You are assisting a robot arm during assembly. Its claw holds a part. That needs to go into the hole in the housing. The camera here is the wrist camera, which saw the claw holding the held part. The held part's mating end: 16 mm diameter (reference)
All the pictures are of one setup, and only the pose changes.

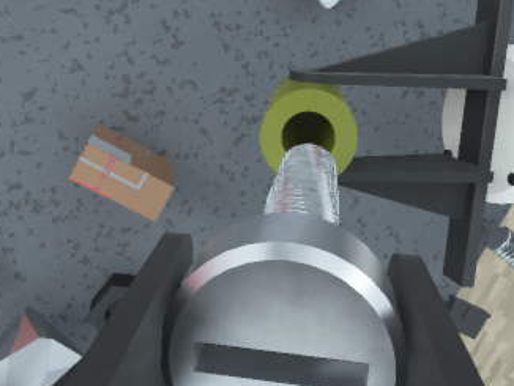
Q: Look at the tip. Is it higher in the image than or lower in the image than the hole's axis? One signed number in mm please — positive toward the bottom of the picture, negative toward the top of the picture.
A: +4.4
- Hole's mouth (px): [308, 137]
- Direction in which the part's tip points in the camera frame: [0.14, -0.18, 0.97]
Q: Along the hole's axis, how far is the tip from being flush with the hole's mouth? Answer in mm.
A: Can't tell exactly when looking along the axis: probably 12 to 33 mm. A side view would settle it.

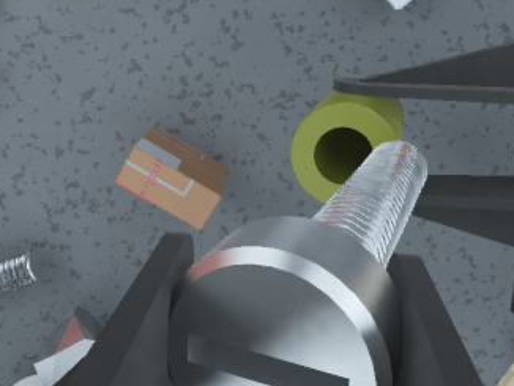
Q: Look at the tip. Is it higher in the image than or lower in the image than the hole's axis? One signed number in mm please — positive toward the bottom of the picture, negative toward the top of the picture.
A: +0.7
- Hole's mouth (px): [343, 156]
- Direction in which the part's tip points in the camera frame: [0.38, -0.20, 0.90]
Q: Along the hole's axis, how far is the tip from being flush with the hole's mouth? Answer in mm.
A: Can't tell exactly when looking along the axis: probably 0 to 15 mm. A side view would settle it.

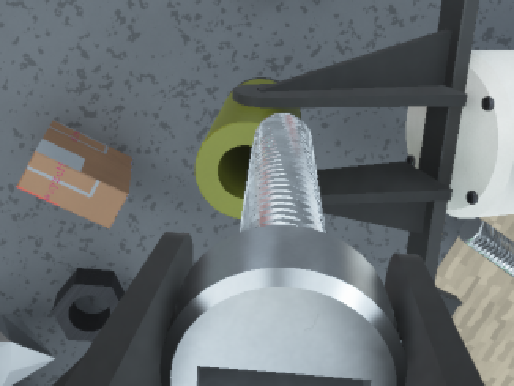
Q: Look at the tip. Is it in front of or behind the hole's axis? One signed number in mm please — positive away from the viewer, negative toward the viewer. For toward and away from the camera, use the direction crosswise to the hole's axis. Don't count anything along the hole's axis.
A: -14.9
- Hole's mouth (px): [245, 172]
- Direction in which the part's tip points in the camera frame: [0.06, -0.29, 0.96]
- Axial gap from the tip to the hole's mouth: 9.0 mm
